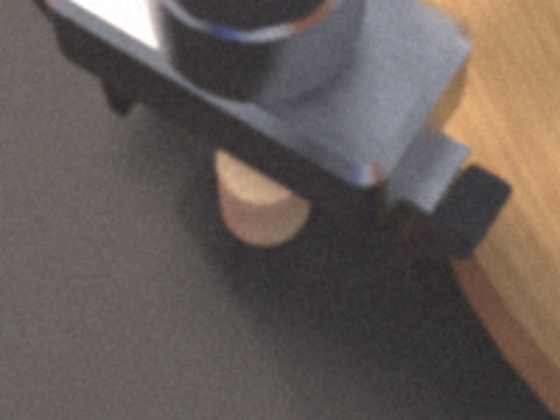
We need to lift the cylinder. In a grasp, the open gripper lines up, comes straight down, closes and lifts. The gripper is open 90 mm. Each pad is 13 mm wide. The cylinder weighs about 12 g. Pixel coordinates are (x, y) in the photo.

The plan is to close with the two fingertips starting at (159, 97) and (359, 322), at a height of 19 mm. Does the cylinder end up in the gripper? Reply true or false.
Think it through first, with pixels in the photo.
Way in: clear.
The fingers overlap it by 19 mm from their tips.
Width at the pads: 24 mm
Once gripped, the pads press on it about 10° from head-on.
Weight: about 12 g
Center of mass: (264, 182), 7 mm horizontally from the middle of where it's gripped
The pads can hold that.
Answer: true
